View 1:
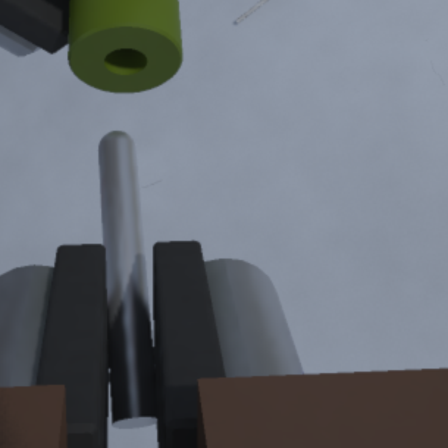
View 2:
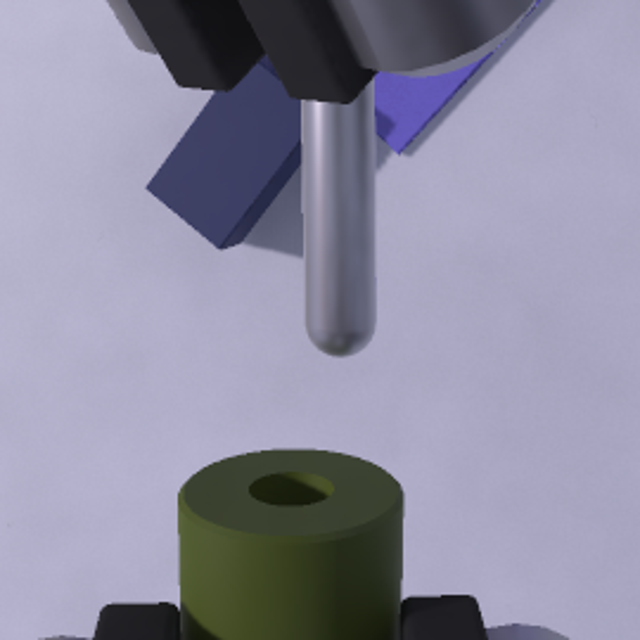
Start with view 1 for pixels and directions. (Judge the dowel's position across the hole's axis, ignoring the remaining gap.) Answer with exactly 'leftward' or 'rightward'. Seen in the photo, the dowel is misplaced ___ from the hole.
leftward

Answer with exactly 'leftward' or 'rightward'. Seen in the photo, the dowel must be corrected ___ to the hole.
rightward

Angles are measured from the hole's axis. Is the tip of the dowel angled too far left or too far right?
Too far left

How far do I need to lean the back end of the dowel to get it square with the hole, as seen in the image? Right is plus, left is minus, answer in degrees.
-3°

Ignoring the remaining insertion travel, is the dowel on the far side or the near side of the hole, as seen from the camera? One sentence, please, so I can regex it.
It is on the far side.

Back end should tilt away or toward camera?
toward

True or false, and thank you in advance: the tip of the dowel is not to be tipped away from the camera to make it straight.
False

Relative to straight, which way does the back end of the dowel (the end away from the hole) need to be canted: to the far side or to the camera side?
Camera side
